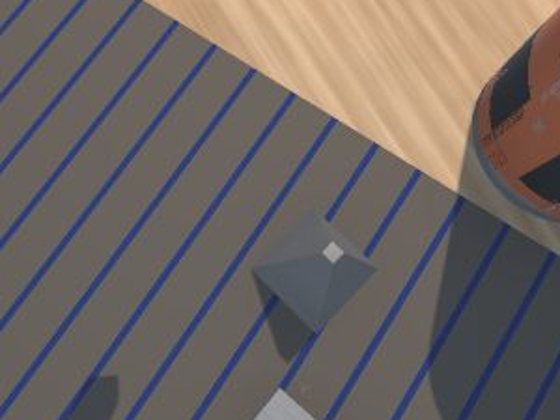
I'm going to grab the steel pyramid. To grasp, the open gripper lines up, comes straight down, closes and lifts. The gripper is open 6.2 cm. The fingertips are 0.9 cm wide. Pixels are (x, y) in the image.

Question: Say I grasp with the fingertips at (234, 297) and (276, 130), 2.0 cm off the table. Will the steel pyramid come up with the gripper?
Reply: No.
